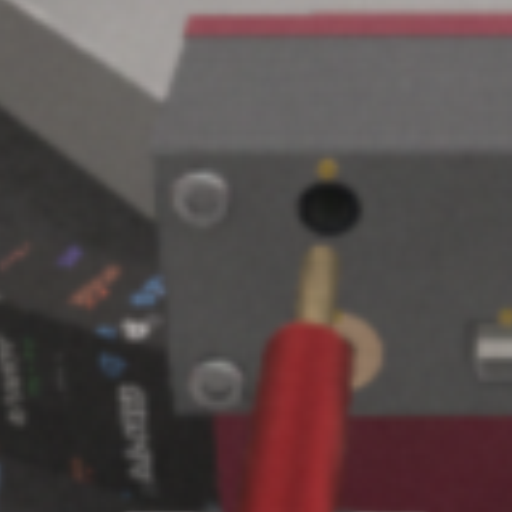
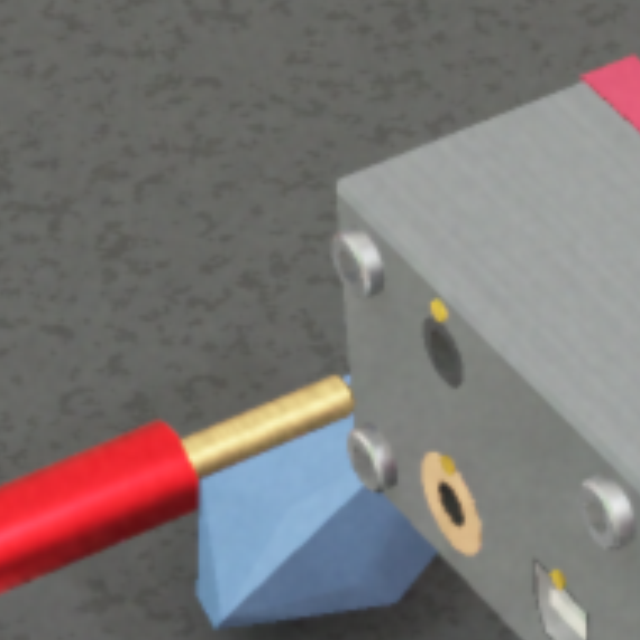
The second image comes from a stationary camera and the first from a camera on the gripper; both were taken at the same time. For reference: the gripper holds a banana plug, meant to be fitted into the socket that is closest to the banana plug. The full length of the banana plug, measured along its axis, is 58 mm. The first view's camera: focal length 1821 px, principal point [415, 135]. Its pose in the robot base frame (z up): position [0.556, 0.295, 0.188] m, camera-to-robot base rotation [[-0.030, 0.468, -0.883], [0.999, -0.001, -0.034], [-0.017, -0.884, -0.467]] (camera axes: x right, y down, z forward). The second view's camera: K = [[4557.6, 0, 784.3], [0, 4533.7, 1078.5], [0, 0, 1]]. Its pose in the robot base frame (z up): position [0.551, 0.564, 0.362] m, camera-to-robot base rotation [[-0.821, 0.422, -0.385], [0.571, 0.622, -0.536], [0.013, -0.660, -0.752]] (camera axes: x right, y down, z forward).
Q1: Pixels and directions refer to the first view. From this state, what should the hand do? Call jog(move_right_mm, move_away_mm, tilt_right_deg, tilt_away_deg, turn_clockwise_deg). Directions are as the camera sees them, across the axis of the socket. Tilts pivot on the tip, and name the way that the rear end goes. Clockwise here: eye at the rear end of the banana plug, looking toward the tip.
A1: jog(0.0, -0.1, 0, 0, 0)
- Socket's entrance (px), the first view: [328, 208]
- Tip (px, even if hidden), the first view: [321, 260]
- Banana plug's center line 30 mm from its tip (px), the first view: [297, 439]
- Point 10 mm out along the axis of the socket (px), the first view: [321, 257]
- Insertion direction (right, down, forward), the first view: [0.03, -0.47, 0.88]
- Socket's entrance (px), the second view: [443, 352]
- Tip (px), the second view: [347, 393]
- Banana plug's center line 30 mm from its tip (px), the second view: [58, 515]
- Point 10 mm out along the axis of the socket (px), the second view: [350, 391]
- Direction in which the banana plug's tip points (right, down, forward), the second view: [0.82, -0.42, 0.39]
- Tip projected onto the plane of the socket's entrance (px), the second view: [443, 353]
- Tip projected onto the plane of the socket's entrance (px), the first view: [329, 209]
